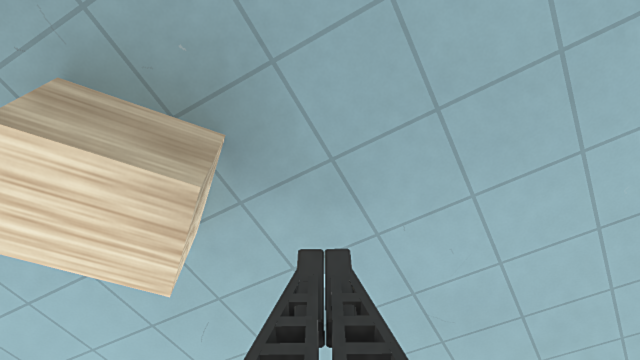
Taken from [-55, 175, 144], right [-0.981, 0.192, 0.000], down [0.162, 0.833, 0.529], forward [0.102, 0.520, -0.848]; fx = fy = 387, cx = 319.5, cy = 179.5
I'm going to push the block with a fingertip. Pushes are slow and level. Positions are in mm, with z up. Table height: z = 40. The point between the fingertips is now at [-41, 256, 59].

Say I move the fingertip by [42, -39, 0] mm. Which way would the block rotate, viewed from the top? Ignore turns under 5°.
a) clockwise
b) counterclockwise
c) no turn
b

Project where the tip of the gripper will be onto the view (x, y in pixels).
[136, 174]

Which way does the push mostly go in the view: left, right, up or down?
left

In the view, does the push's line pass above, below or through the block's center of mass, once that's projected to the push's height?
Above it

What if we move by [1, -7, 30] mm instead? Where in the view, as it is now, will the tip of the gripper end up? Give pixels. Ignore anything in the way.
[315, 335]
